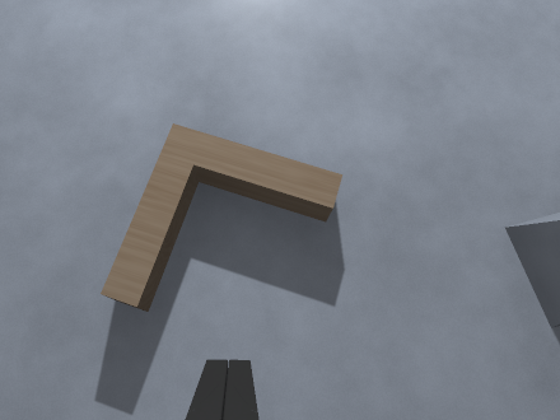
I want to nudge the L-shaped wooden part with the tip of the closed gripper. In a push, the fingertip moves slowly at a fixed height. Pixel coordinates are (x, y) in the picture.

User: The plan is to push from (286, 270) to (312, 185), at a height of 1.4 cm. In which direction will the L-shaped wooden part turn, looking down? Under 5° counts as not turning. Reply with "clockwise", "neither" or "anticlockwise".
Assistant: anticlockwise

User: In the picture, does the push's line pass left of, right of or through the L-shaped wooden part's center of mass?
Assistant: Right of it

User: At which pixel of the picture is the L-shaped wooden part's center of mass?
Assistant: (208, 199)

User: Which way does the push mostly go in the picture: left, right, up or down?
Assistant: up
